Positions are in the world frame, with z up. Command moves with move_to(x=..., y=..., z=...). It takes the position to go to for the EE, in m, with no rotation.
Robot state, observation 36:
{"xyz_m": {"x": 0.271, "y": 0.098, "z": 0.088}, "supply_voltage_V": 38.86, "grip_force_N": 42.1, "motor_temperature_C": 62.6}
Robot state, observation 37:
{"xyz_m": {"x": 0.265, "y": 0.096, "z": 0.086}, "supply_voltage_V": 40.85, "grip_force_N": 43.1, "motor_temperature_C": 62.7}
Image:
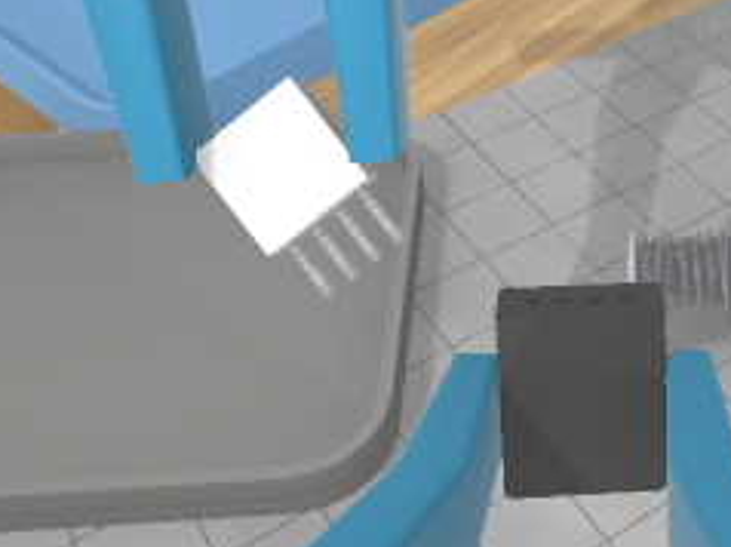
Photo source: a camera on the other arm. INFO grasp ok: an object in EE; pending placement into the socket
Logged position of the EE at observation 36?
{"x": 0.271, "y": 0.098, "z": 0.088}
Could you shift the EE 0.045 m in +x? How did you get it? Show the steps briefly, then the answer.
Now at {"x": 0.265, "y": 0.096, "z": 0.086}
Move by {"x": 0.045, "y": 0.000, "z": 0.000}
x: 0.265 + 0.045 = 0.310
y: 0.096 + 0.000 = 0.096
z: 0.086 + 0.000 = 0.086
Answer: move_to(x=0.310, y=0.096, z=0.086)
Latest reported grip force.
43.1 N
